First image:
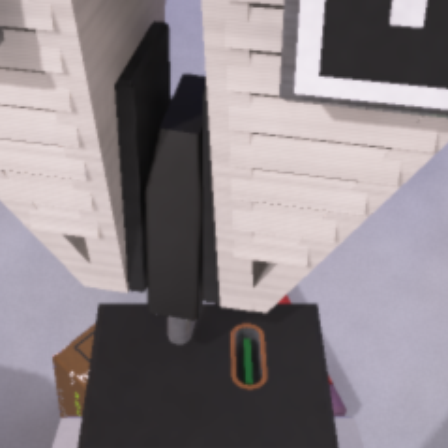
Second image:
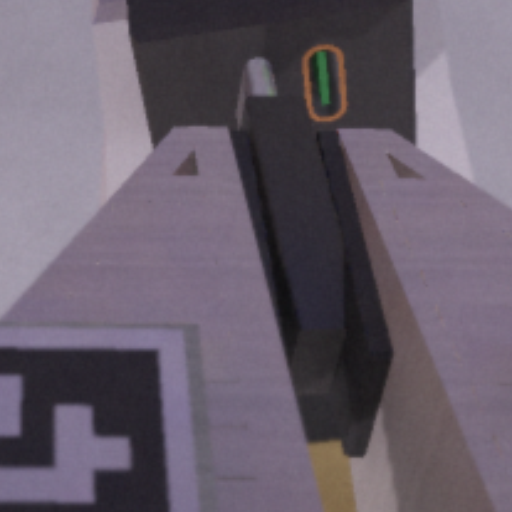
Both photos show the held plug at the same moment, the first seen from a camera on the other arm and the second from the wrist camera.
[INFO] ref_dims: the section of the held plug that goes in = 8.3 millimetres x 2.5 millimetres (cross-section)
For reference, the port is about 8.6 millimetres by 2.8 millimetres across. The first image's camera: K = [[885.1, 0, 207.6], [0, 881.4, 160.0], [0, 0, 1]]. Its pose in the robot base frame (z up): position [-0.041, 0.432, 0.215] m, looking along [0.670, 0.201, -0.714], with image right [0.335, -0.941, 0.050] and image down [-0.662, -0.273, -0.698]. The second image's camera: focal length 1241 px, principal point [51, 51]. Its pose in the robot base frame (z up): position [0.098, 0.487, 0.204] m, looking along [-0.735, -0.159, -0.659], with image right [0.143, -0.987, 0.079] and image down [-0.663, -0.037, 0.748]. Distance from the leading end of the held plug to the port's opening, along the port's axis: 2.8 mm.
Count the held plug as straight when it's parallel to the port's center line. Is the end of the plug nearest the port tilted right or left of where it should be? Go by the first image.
left
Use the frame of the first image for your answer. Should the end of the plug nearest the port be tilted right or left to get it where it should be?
right
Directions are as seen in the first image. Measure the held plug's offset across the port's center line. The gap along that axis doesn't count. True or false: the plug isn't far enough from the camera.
False
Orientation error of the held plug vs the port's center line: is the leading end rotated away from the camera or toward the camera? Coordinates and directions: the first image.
away
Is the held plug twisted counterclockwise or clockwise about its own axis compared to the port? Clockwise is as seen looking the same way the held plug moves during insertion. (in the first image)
clockwise
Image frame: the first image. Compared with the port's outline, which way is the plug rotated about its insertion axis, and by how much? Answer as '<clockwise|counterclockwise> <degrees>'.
clockwise 12
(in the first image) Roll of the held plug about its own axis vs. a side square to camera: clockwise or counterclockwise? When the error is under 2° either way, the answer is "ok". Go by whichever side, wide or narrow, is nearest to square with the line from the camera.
clockwise
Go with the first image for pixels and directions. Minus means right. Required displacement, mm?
-7 mm
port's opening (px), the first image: [248, 355]
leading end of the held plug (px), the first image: [185, 316]
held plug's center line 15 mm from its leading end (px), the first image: [187, 219]
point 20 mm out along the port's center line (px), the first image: [253, 212]
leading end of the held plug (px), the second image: [252, 88]
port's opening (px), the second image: [324, 83]
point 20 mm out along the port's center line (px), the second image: [364, 237]
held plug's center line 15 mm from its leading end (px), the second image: [280, 213]
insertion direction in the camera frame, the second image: [0.01, -0.62, 0.79]
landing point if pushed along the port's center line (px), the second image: [249, 69]
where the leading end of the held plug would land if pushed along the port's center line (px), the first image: [186, 334]
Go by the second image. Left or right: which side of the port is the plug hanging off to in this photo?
left
